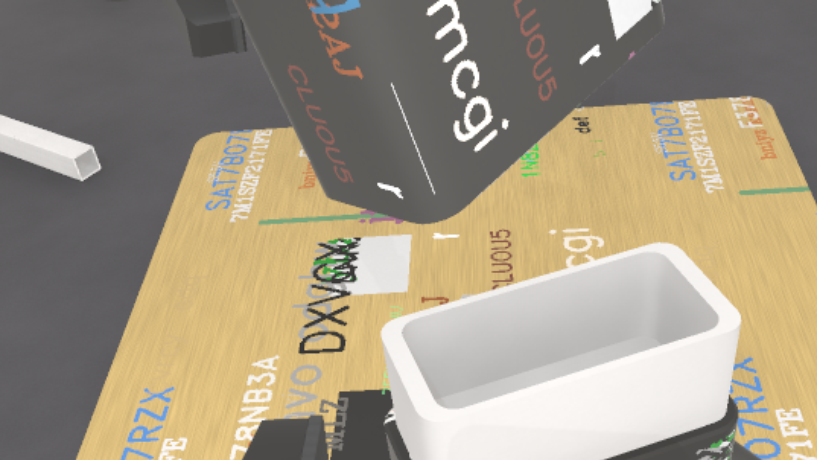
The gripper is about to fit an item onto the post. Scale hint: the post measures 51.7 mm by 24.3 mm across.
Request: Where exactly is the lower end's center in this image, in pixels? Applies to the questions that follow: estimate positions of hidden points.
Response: (497, 104)

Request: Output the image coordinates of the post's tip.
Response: (558, 324)

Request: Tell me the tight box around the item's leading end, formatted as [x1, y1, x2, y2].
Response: [310, 6, 679, 232]

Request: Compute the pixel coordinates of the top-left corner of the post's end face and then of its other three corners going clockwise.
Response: (375, 324), (671, 238), (750, 324), (424, 428)

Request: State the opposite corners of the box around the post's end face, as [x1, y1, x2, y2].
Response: [375, 238, 750, 428]

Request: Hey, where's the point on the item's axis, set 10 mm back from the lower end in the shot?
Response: (477, 42)

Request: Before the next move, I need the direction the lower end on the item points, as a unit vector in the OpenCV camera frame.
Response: [0.31, 0.70, 0.65]

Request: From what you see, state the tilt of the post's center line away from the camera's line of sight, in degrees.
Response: 49

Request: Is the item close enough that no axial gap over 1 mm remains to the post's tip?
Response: no

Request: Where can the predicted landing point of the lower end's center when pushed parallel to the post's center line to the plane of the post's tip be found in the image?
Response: (504, 247)

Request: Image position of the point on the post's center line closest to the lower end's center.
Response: (557, 176)

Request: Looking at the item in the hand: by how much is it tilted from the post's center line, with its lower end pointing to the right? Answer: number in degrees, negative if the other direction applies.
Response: 14

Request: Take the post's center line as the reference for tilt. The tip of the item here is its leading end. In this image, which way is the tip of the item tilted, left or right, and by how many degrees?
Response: Right, 14 degrees

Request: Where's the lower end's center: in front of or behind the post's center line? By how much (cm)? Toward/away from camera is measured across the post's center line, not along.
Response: 2.03 cm behind

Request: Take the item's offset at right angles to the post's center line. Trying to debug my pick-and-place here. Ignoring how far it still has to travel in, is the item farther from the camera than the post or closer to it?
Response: Farther

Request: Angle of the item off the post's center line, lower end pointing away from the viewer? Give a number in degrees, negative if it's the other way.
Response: -1

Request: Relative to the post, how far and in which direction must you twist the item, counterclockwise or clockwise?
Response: Twist it 27° clockwise.

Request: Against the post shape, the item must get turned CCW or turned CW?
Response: CW
